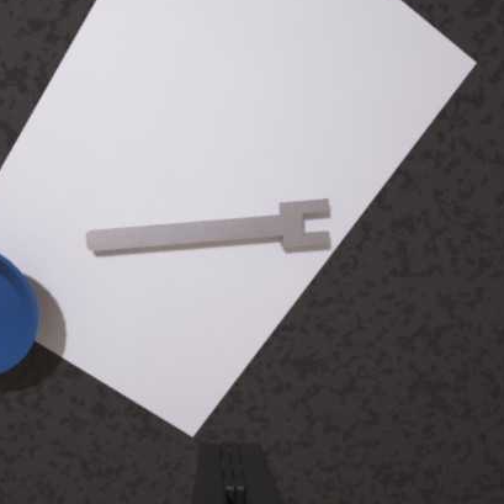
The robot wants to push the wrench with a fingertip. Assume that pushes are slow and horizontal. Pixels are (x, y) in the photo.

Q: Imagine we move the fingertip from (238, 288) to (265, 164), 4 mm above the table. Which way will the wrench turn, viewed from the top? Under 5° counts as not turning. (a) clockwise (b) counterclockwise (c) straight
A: b

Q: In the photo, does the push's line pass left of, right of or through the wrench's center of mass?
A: Right of it

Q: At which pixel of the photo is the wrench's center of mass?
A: (218, 230)
